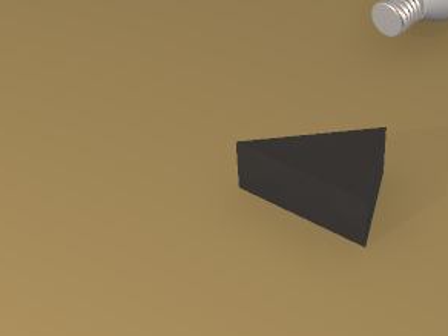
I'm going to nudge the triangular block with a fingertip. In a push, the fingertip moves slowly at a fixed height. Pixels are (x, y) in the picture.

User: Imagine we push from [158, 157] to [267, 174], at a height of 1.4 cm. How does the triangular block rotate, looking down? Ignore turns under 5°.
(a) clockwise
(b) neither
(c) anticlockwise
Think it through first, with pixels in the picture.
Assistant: In the picture, it goes mostly right.
The center of mass is at [329, 179]. Projected to the push's height, it's at [329, 184].
The push's line passes through the center of mass.
Pushing right, through the center of mass, slides it with almost no turn.
Answer: b
